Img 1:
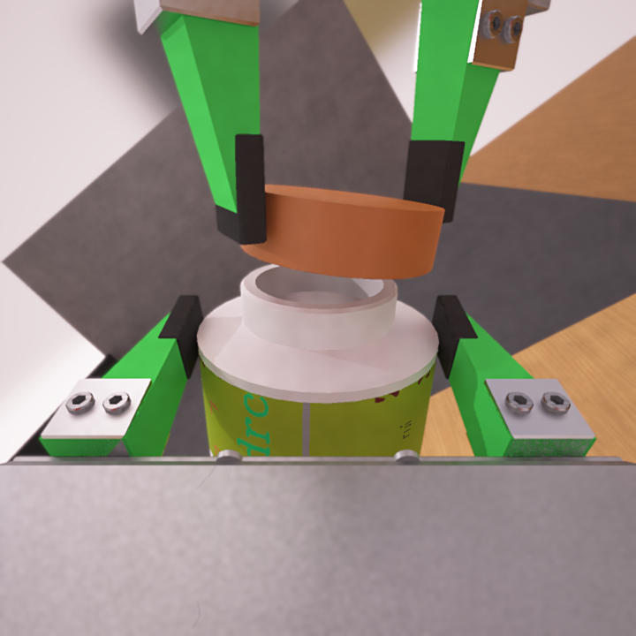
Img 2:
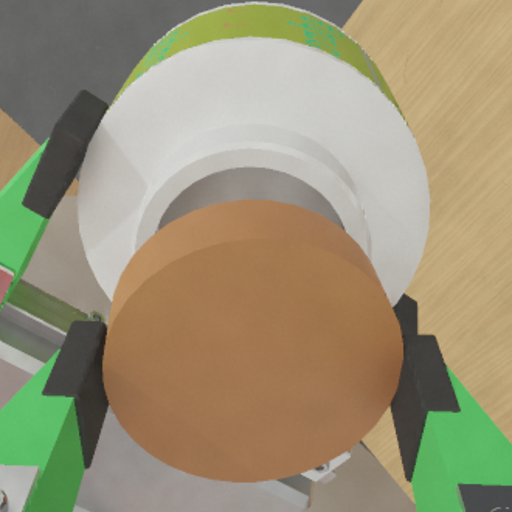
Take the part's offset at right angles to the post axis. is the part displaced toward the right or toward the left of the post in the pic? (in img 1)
toward the right
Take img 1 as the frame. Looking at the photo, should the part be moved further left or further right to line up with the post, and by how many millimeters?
Further left, 5 mm
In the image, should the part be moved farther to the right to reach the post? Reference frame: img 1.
No
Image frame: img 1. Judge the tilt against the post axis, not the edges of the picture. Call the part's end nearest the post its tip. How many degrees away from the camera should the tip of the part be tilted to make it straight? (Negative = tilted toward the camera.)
3.4°
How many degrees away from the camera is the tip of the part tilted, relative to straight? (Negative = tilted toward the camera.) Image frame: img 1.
-3.4°
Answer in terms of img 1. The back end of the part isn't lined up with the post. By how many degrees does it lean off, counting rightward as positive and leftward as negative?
+4.9°
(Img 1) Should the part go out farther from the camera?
Yes
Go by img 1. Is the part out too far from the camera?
No
